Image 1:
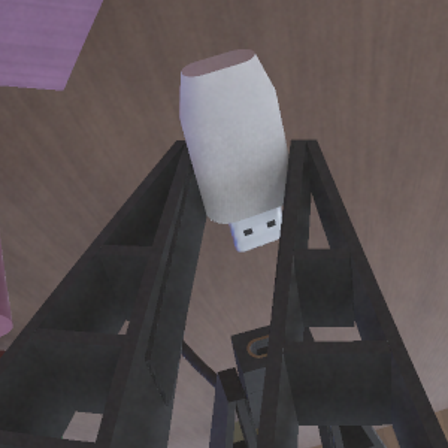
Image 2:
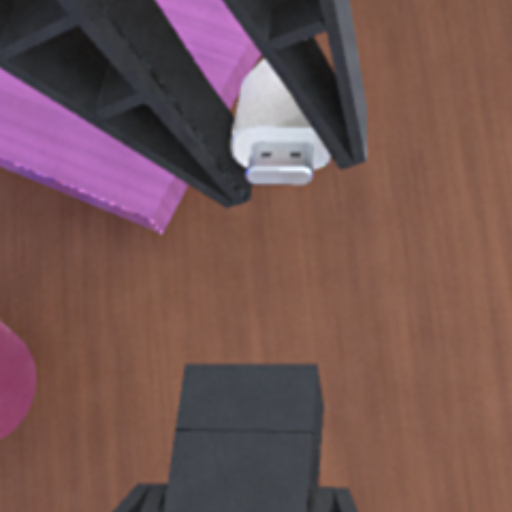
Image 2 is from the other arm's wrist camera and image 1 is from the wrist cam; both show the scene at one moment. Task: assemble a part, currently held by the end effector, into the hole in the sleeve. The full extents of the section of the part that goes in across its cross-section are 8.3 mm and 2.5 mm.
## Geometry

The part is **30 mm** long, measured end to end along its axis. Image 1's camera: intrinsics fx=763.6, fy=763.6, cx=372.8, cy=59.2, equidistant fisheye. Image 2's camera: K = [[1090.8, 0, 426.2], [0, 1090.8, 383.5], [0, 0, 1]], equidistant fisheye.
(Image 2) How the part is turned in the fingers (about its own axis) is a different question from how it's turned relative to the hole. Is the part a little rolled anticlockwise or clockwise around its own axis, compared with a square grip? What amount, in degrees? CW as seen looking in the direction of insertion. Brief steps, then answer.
Across its tip, its midline runs from [246, 176] to [312, 177]
Square in the fingers, that would run from [250, 188] to [308, 165]
So it's rolled about 26° anticlockwise
=> Anticlockwise, 26 degrees
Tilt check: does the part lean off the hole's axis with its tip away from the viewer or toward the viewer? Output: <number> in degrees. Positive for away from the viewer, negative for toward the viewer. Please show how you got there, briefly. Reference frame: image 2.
Tip at [279, 176]
20 mm back along its center line: [287, 102]
If it were straight, that would be at [293, 70]
The difference has a component of 29.2 px away from the viewer
At about 5.26 px/mm, that's 29.2 / 5.26 = 5.6 mm
Its rear end leans asin(5.6 / 20) = 16° that way, so its tip points toward the viewer
=> -16
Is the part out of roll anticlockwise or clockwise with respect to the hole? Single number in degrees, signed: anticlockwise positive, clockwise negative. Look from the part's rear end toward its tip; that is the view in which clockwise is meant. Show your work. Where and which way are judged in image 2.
Across its tip, its midline runs from [246, 176] to [312, 177]
Matched to the hole, that would run from [246, 178] to [312, 175]
So it's rolled about 4° anticlockwise
=> 4
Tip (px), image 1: [261, 241]
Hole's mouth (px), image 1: [274, 343]
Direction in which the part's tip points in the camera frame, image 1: [0.13, 0.90, 0.41]
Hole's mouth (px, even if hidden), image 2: [255, 384]
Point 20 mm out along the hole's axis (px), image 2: [272, 241]
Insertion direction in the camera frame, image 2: [-0.01, 0.85, -0.53]
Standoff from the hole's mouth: 30.2 mm
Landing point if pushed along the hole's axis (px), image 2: [254, 383]
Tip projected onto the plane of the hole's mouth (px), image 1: [273, 344]
